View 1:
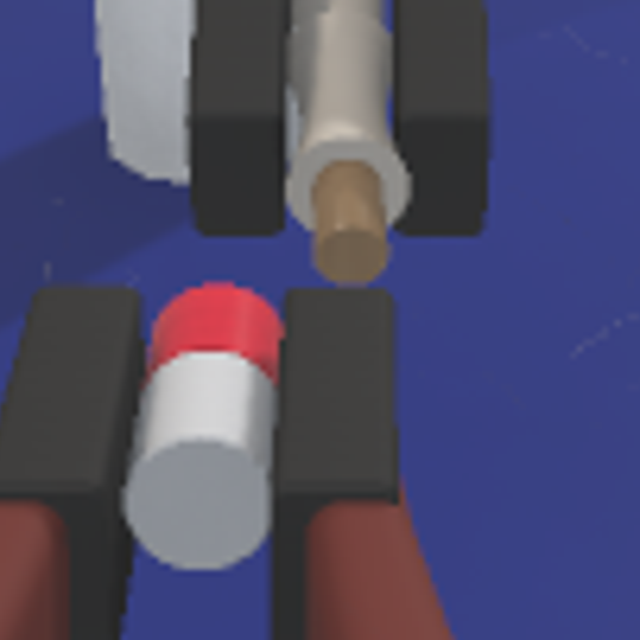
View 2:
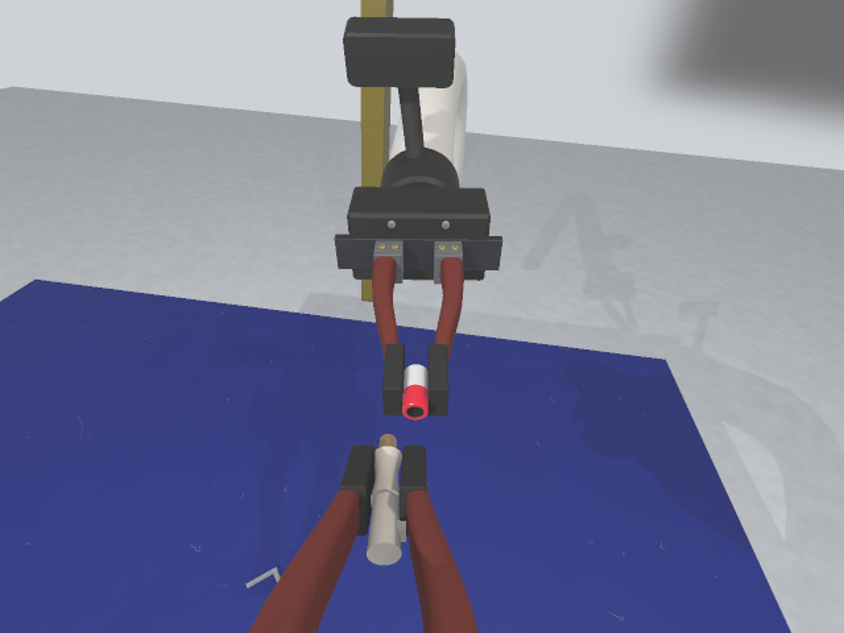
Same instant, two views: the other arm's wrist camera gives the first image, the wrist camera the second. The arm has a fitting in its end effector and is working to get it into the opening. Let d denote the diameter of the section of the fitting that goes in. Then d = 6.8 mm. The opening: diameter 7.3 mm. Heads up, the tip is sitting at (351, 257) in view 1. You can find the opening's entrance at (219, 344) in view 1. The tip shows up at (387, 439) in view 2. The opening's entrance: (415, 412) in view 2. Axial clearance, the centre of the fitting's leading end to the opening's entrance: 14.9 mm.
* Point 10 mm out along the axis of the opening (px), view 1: (226, 287)
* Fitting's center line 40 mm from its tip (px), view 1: (337, 14)
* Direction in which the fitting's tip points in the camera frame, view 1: [0.05, 0.44, -0.90]
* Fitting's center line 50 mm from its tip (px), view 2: (384, 546)
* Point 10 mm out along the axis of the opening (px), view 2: (414, 430)
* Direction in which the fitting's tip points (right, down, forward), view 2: [-0.04, -0.47, 0.88]
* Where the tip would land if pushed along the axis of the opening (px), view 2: (389, 411)
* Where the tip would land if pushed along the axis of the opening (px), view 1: (350, 339)

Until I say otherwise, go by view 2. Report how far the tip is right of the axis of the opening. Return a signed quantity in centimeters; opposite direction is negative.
-1.11

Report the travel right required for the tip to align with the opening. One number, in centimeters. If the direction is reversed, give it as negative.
1.11

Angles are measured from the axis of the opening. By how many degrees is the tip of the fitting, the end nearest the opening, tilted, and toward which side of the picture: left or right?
2° to the left

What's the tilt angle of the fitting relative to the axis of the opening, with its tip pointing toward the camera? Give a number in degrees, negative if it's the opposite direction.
-12

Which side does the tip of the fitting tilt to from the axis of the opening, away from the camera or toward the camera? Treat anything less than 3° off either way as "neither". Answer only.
Away

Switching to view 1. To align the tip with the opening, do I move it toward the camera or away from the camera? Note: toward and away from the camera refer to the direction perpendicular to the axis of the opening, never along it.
Away

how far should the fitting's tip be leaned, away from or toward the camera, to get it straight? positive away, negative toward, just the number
-12°

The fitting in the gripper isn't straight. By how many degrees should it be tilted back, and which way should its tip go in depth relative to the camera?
12°, tip toward the camera
